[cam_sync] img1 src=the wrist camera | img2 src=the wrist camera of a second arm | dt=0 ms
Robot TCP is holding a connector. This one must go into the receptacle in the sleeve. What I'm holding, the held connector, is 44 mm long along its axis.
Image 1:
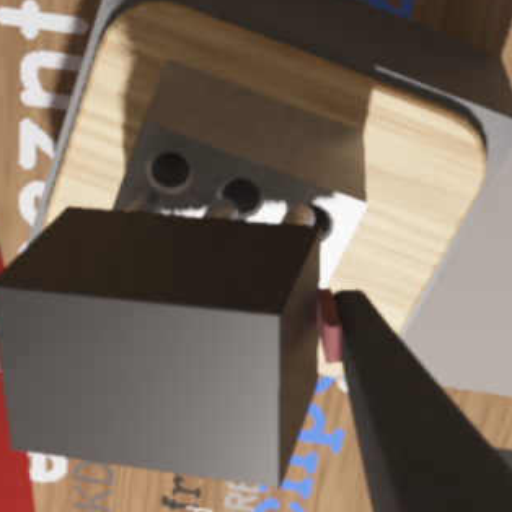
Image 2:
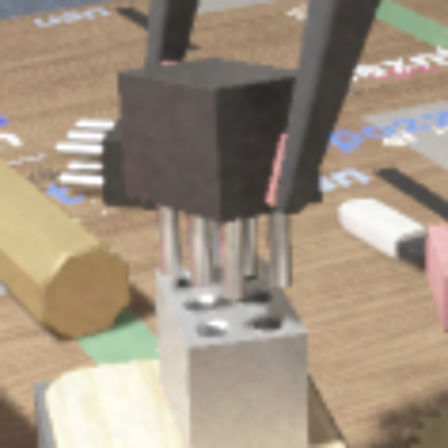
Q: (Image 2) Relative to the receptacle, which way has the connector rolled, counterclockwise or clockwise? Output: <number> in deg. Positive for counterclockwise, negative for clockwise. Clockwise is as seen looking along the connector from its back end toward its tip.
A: 22
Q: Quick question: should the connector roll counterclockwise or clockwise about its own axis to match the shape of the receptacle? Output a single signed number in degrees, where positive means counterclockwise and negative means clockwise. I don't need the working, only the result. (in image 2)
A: -22
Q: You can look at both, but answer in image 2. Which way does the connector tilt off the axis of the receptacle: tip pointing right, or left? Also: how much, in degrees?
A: right, 1°
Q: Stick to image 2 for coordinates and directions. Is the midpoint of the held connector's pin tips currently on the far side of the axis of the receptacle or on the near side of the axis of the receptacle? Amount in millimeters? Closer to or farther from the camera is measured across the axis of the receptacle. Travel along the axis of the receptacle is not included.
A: near side, 0.2 mm
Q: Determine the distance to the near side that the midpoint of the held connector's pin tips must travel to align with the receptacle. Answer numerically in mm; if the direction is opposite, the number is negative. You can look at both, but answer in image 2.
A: -0.2
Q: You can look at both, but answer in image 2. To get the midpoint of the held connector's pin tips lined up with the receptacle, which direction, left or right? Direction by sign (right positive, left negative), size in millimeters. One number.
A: 0.4
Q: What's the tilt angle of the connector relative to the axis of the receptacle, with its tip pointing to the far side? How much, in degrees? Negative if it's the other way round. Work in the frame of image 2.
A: -10
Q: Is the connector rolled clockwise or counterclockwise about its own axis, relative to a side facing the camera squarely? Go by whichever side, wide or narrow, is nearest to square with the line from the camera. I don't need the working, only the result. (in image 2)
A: counterclockwise
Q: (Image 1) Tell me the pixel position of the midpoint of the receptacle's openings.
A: (227, 229)
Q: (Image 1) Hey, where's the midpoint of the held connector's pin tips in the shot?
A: (224, 246)
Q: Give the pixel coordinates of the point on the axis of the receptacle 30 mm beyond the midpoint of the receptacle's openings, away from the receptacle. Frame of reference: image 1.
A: (208, 329)
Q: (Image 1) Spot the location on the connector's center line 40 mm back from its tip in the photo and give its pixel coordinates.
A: (145, 371)
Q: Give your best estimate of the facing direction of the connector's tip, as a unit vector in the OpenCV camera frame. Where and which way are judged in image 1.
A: [0.28, -0.46, 0.84]
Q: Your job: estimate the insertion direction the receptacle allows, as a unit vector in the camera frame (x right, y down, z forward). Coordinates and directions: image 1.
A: [0.12, -0.54, 0.83]
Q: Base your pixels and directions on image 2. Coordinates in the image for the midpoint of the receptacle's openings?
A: (228, 300)
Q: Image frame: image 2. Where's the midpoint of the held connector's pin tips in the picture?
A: (225, 279)
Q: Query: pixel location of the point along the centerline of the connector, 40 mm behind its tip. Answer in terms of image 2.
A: (215, 91)
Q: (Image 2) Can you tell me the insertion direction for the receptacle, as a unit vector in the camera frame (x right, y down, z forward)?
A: [0.04, 0.90, 0.44]
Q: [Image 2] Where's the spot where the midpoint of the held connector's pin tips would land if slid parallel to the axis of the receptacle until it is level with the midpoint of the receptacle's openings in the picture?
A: (226, 300)
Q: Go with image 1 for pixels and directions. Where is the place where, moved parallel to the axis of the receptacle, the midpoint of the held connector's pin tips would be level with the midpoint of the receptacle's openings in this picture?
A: (226, 231)
